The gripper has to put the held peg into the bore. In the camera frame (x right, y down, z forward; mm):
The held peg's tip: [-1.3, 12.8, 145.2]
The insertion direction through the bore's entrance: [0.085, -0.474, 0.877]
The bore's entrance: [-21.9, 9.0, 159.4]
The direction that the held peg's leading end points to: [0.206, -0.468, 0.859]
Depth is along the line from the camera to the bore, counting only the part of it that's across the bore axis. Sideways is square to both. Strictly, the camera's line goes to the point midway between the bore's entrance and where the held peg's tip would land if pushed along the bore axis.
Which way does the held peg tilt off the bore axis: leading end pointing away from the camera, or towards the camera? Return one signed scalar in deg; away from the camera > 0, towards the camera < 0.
-2
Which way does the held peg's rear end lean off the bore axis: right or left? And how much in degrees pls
left, 7°
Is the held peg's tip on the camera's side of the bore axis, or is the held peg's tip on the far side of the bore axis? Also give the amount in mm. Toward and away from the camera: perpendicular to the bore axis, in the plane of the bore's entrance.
camera's side, 9.1 mm
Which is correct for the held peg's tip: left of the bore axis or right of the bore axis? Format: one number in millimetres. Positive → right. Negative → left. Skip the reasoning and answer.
20.1
